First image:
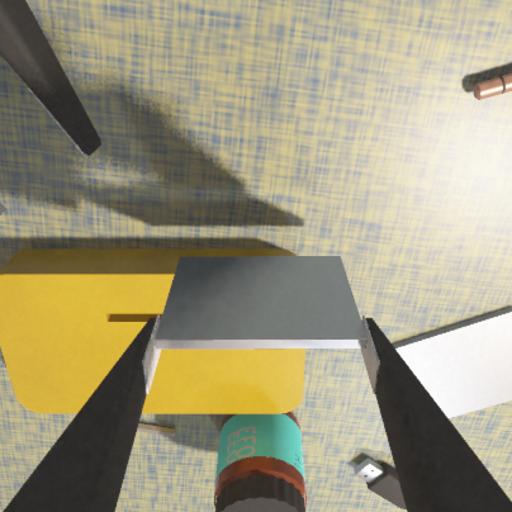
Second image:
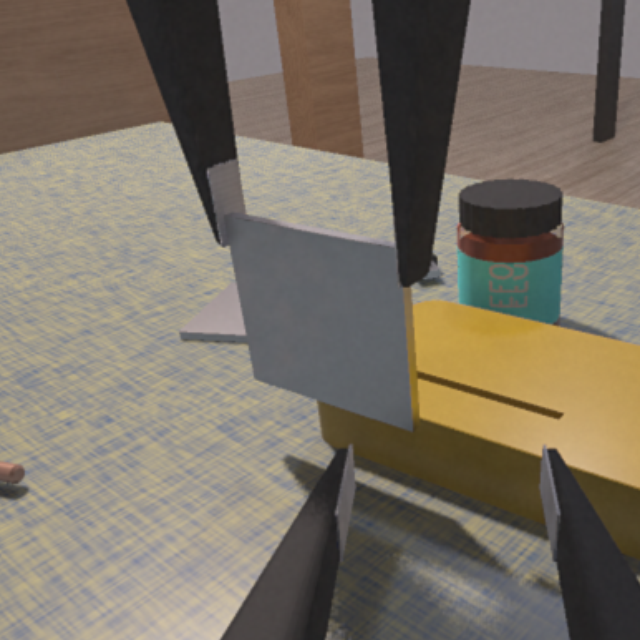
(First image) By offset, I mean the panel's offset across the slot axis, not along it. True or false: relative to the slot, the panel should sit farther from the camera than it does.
True

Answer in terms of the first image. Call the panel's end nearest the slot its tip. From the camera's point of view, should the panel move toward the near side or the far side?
Toward the far side.

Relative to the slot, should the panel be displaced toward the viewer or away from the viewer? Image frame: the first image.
Away from the viewer

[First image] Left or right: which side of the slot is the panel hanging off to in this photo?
right
